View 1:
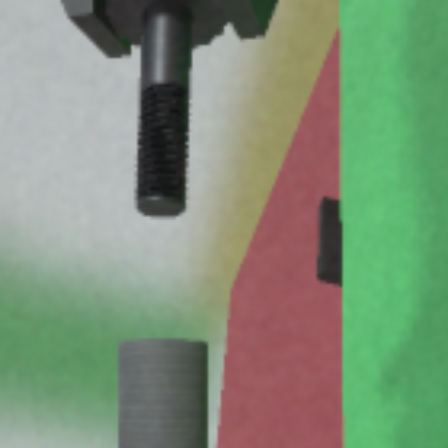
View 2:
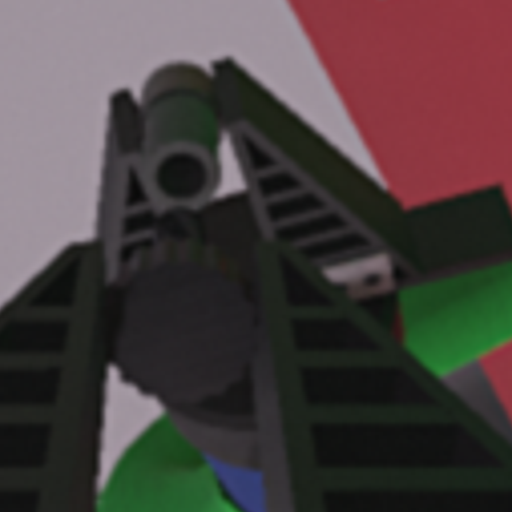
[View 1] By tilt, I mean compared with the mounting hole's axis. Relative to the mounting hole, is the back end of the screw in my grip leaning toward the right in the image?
Yes
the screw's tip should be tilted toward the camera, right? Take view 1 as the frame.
no
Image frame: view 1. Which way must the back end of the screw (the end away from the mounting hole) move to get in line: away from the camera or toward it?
Toward it
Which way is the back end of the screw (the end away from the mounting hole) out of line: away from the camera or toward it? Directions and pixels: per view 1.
Away from the camera
